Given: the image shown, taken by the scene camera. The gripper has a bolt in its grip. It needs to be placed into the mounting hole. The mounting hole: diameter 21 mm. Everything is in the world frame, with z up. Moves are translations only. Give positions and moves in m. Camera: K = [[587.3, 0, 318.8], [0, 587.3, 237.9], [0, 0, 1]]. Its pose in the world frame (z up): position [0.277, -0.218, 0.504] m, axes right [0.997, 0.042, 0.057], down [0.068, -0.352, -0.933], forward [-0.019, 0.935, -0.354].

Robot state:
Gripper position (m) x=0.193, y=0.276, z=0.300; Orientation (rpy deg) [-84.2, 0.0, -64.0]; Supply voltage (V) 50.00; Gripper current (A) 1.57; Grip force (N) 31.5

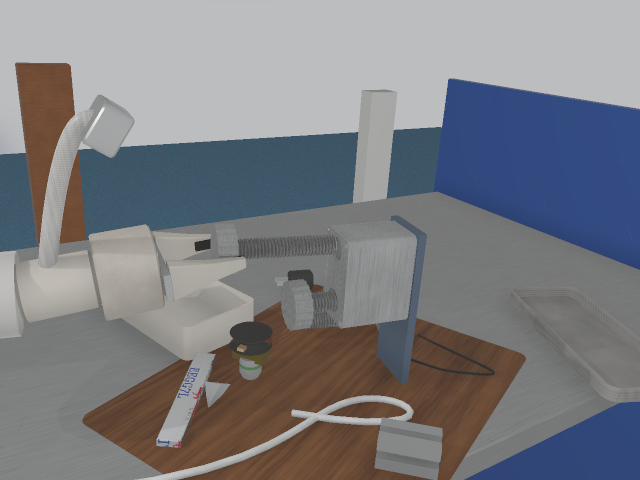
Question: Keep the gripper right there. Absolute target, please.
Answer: x=0.193, y=0.276, z=0.300
